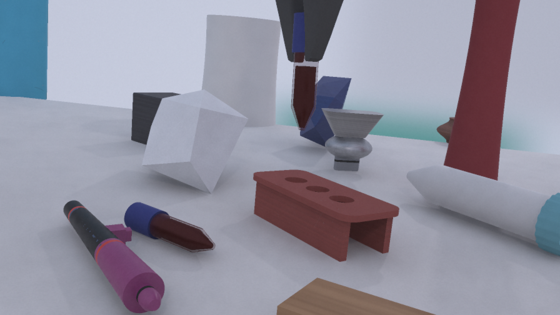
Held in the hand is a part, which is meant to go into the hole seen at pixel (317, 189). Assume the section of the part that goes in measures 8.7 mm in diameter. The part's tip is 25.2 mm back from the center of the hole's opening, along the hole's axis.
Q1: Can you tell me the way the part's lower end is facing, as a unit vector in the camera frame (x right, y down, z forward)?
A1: [-0.06, 0.99, 0.13]
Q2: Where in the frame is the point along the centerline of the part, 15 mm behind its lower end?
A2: [304, 87]
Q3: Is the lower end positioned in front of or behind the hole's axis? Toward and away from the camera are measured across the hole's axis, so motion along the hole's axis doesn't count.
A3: in front
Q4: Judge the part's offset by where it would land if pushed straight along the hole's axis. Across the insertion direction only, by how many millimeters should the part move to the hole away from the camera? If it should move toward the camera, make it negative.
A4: +17.7 mm
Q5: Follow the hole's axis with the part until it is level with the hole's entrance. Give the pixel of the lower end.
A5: [295, 198]
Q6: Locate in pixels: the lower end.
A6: [301, 129]
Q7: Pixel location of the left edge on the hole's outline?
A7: [305, 187]
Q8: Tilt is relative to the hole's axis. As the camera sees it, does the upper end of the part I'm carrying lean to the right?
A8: No
